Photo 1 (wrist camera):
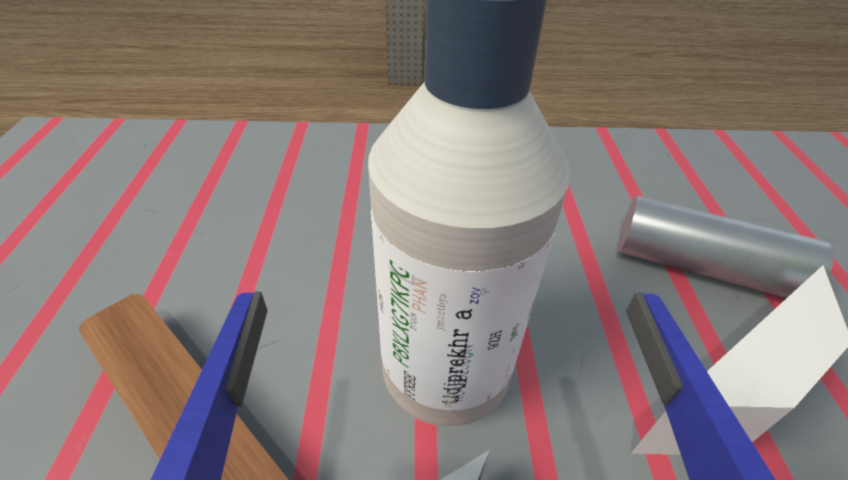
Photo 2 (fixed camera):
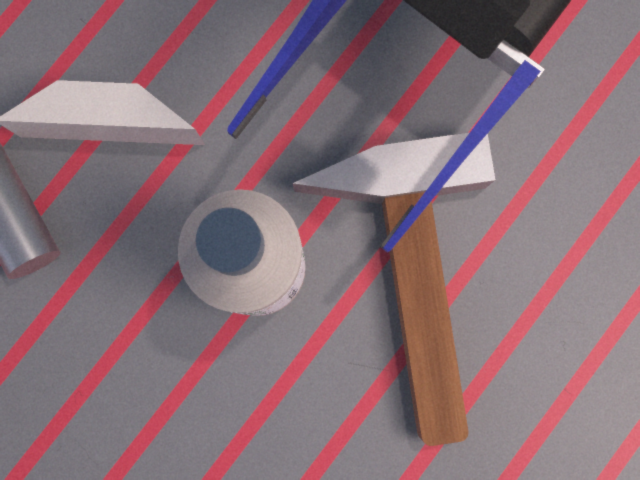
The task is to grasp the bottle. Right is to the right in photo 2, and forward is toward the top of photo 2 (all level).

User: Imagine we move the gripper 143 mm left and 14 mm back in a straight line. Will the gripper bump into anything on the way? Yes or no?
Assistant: Yes
